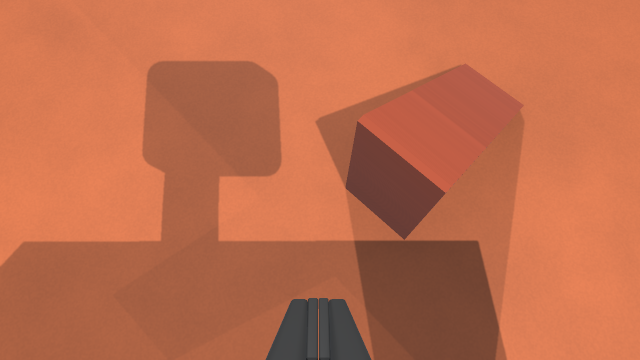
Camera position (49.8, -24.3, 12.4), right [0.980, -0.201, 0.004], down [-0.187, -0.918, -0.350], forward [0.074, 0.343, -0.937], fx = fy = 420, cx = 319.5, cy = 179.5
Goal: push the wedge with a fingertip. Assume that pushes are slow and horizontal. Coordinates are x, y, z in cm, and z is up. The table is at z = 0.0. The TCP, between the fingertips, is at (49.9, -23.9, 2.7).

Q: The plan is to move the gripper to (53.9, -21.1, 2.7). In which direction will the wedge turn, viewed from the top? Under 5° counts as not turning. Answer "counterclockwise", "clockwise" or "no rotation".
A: counterclockwise
